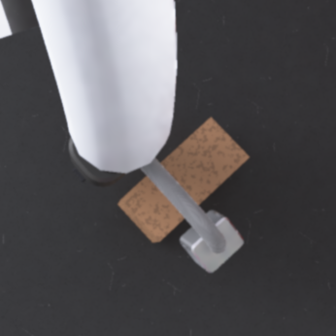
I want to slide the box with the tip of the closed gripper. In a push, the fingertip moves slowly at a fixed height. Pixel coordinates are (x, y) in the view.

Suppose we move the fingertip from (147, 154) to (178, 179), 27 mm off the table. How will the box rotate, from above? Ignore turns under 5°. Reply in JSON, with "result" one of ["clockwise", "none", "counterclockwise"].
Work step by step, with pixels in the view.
In the view, it goes mostly right.
The center of mass is at (180, 181).
The push's line passes through the center of mass.
Pushing right, through the center of mass, slides it with almost no turn.
Answer: {"result": "none"}
